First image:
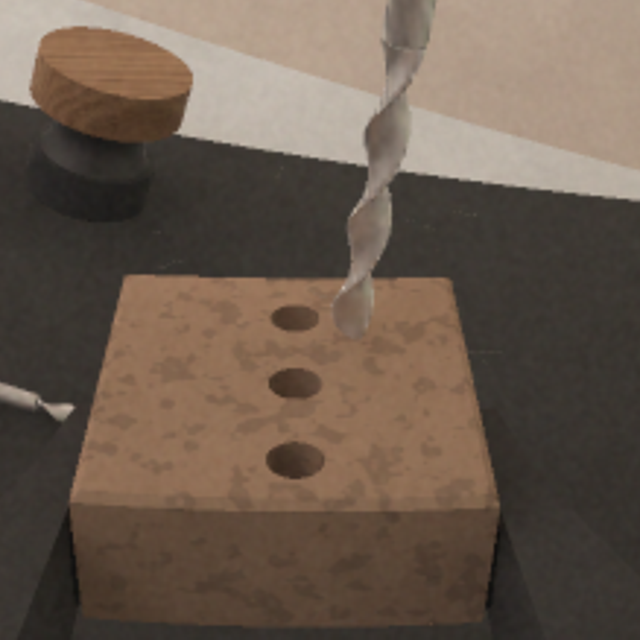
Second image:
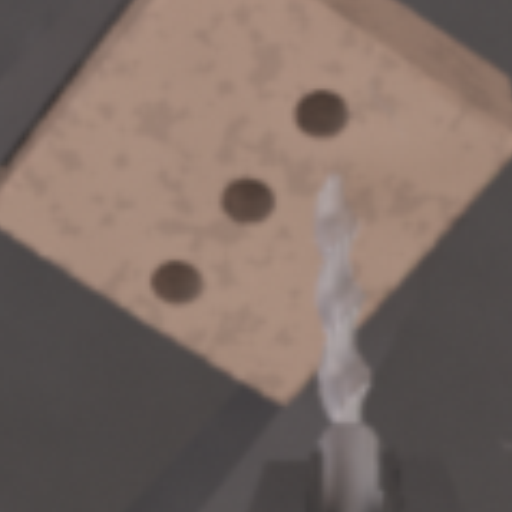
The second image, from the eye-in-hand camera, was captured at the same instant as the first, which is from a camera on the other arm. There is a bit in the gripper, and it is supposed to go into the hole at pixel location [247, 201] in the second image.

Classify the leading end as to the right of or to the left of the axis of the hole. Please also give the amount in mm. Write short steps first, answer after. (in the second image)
Leading end at (335, 190), hole at (247, 201)
Gap along the axis ≈ 2.3 mm
Pushed straight in, it lands at (334, 181)
Its miss has a component of 86.3 px right
Scale that way ≈ 9.7 px/mm
Offset = 86.3 / 9.7 = 8.9 mm
So: right, 8.9 mm

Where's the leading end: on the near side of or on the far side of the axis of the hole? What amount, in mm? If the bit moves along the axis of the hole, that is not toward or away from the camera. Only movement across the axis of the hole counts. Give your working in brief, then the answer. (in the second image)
The second image: leading end at (335, 190), hole at (247, 201)
The first image: leading end at (347, 328), hole at (295, 383)
Let g be the gap along the axis, d the offset away from the second image's camera, and s the offset to the right in the second image
s ≈ 8.9 mm
In the second image it looks -1.7 mm out along the axis: 0.46 g + 0.89 d - 0.05 s = -1.7
In the first image it looks 6.3 mm out along the axis: 0.8 g - 0.49 d + 0.36 s = 6.3
Solving: g = 2.3 mm, d = -2.6 mm
So: near side, 2.6 mm

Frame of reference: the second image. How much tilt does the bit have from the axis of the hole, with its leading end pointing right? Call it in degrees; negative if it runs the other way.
-1

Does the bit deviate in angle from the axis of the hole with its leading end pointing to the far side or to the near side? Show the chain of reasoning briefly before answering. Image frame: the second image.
Leading end at (335, 190)
30 mm back along its center line: (345, 386)
If it were straight, that would be at (339, 343)
The difference has a component of 46.3 px to the far side
At about 9.27 px/mm, that's 46.3 / 9.27 = 5.0 mm
Its tail end leans asin(5.0 / 30) = 10° that way, so its leading end points to the near side
So: near side
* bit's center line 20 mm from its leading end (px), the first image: (377, 183)
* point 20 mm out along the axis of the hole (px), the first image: (298, 223)
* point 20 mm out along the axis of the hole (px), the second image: (240, 296)
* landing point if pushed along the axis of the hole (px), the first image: (347, 344)
